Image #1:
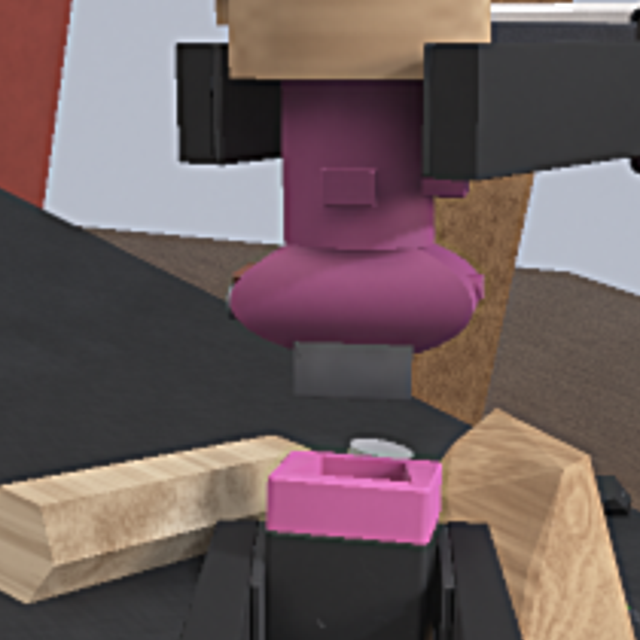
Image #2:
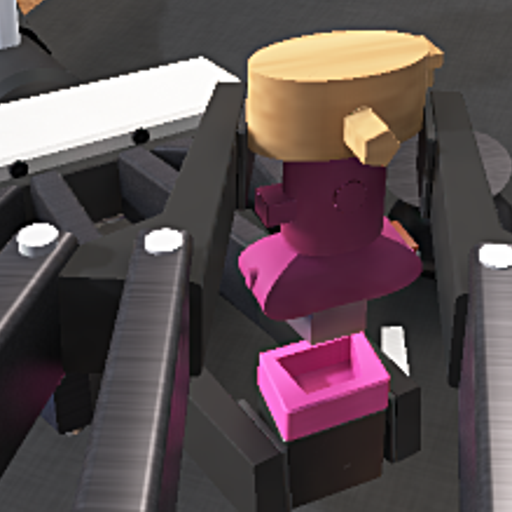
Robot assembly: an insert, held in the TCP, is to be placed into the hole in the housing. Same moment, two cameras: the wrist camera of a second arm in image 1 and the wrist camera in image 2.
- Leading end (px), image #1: [358, 391]
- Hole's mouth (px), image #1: [357, 468]
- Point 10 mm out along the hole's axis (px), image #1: [360, 387]
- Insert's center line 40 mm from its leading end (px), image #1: [357, 50]
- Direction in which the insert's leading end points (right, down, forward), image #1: [0.00, 0.97, 0.24]
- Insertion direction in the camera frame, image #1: [-0.04, 0.98, 0.18]
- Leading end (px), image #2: [327, 323]
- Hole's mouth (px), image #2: [324, 365]
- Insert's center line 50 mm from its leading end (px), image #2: [341, 57]
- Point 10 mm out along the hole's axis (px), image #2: [326, 321]
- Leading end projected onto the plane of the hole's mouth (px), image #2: [325, 365]
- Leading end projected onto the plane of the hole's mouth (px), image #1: [355, 467]
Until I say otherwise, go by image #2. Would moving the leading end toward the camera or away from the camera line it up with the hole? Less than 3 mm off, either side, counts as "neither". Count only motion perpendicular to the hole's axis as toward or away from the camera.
neither
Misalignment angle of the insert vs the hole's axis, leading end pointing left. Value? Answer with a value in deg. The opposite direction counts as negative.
0
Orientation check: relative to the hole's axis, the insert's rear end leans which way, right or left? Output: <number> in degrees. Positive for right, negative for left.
0
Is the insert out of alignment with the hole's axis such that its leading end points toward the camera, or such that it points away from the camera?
Toward
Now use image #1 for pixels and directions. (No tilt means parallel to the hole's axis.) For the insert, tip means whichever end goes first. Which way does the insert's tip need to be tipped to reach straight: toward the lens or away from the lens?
Toward the lens, by 4°.
